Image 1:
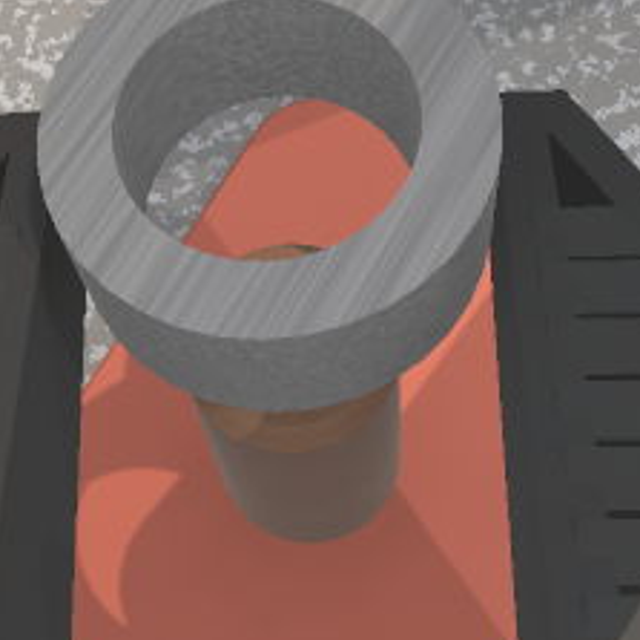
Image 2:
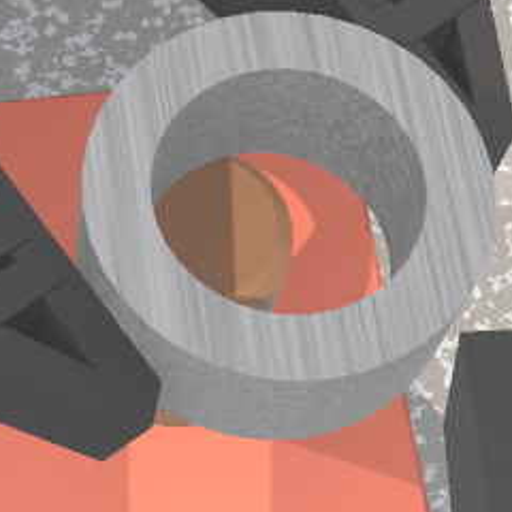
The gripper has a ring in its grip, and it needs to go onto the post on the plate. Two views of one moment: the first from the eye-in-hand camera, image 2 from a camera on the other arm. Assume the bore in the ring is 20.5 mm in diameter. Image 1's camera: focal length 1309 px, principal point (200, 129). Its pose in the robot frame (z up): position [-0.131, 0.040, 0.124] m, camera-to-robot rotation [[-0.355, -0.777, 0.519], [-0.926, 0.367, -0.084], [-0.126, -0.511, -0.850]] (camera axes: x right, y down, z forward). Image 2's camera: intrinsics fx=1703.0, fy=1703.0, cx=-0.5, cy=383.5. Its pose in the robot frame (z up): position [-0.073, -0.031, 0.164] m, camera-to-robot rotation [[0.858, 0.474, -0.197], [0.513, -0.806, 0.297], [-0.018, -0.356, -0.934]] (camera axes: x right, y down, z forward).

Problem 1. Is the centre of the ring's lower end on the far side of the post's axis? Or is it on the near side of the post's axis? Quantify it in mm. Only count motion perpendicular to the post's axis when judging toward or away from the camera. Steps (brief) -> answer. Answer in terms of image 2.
Image 2: bottom at (264, 263), post at (197, 225)
Image 1: bottom at (280, 212), post at (288, 336)
Let g be the gap along the axis, d the offset away from image 2's camera, and s the offset to the right in image 2
s ≈ 6.1 mm
In image 2 it looks -2.0 mm out along the axis: 0.45 g + 0.89 d - 0.04 s = -2.0
In image 1 it looks 9.0 mm out along the axis: 0.38 g - 0.45 d + 0.81 s = 9.0
Solving: g = 5.2 mm, d = -4.6 mm
Answer: near side, 4.6 mm
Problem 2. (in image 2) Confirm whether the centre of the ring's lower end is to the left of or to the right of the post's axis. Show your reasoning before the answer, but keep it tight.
Bottom at (264, 263), post at (197, 225)
Gap along the axis ≈ 5.2 mm
Pushed straight on, it lands at (256, 289)
Its miss has a component of 72.4 px right
Scale that way ≈ 11.84 px/mm
Offset = 72.4 / 11.84 = 6.1 mm
Answer: right
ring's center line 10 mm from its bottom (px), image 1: (269, 144)
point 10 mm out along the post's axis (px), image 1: (278, 280)
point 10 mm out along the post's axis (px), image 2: (209, 170)
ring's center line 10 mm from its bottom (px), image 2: (281, 208)
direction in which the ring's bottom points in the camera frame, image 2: [0.01, 0.36, 0.93]
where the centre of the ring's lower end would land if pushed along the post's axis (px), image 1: (285, 243)
